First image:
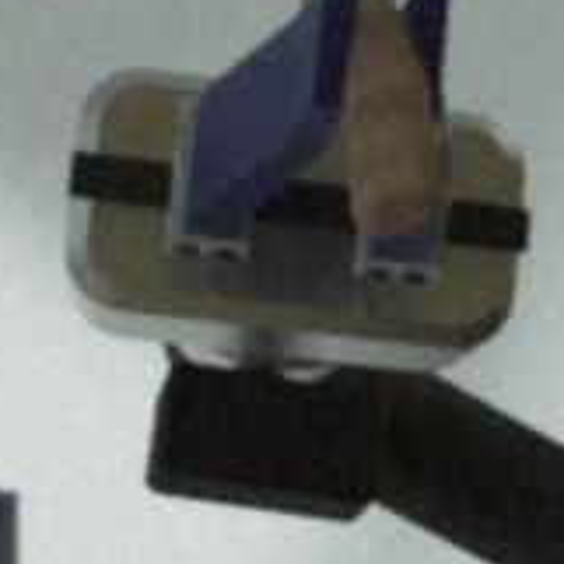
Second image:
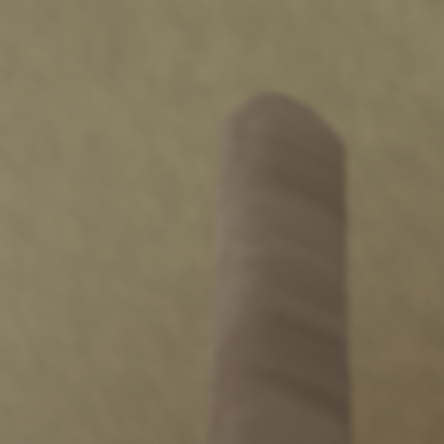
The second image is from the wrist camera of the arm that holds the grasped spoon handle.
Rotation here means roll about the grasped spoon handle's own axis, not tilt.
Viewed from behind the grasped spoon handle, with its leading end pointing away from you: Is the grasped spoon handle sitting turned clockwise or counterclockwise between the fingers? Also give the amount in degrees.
clockwise, 30.1 deg
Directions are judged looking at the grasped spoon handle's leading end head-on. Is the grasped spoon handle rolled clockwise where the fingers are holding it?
no
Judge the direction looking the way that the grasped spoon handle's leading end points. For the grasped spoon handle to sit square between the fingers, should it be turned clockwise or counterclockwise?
counterclockwise
